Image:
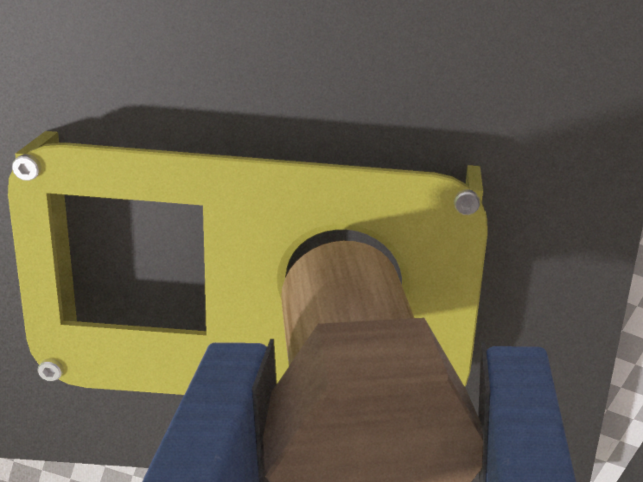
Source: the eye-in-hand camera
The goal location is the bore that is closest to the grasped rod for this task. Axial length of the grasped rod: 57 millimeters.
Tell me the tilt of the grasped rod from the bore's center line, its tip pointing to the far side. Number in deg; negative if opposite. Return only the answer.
4
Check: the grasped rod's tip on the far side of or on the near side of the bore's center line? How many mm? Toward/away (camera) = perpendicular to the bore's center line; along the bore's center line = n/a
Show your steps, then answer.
Tip at [340, 289], bore at [343, 283]
Gap along the axis ≈ 4.8 mm
Pushed straight in, it lands at [342, 278]
Its miss has a component of 4.5 px to the near side
Scale that way ≈ 3.73 px/mm
Offset = 4.5 / 3.73 = 1.2 mm
Final answer: Near side, 1.2 mm
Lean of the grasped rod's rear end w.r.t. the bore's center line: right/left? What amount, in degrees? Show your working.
Tip at [340, 289]
50 mm back along its center line: [377, 438]
If it were straight, that would be at [305, 446]
The difference has a component of 68.2 px right
At about 5.94 px/mm, that's 68.2 / 5.94 = 11.5 mm
Its rear end leans asin(11.5 / 50) = 13° that way, so its tip points left
Final answer: Right, 13°
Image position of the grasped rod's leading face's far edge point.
[331, 332]
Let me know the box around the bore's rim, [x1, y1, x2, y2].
[285, 231, 401, 332]
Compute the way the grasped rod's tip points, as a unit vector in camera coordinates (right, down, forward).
[-0.23, -0.36, 0.90]
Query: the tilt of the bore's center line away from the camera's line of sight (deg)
32°
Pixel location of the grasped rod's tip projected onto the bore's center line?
[340, 294]
